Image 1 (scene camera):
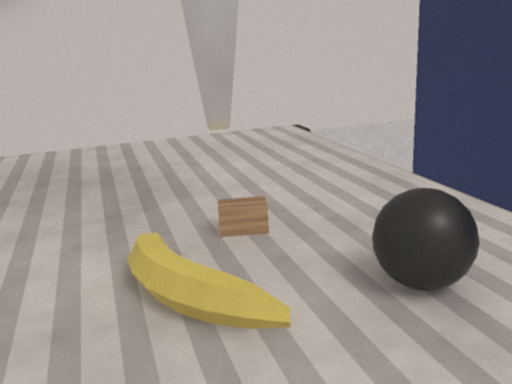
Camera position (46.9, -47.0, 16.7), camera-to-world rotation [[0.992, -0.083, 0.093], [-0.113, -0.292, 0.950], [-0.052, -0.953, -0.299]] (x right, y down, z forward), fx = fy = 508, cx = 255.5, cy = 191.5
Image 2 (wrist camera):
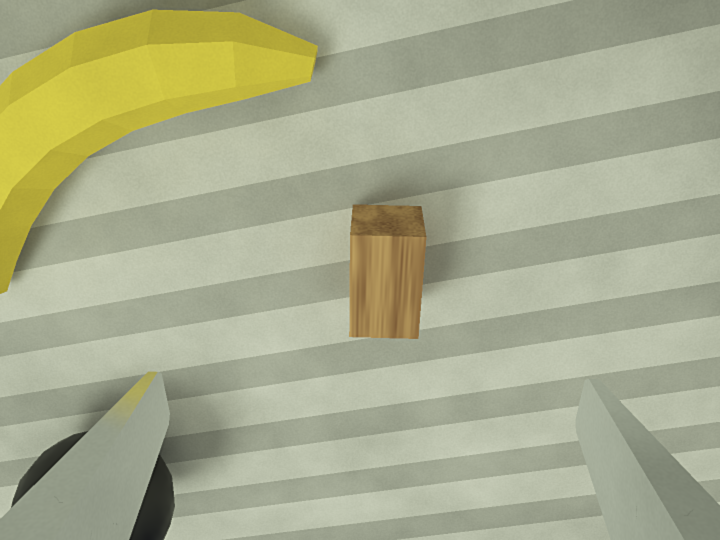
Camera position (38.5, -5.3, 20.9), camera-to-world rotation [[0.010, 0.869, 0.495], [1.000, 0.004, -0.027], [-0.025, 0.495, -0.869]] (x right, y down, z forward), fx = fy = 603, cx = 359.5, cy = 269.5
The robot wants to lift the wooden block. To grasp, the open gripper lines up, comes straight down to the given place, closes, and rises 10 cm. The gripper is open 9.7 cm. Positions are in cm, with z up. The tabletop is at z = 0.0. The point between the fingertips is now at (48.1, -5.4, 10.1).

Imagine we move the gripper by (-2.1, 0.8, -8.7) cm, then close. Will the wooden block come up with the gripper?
No.

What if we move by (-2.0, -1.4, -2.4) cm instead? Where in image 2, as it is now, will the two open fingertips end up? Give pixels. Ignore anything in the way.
(129, 269) and (511, 274)

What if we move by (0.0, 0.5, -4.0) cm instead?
(223, 301) and (556, 306)

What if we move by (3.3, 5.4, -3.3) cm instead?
(390, 404) and (709, 409)

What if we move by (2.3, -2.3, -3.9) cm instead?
(142, 365) and (454, 370)

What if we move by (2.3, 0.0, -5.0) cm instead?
(224, 345) and (522, 350)

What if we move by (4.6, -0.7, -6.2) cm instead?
(220, 375) and (488, 379)
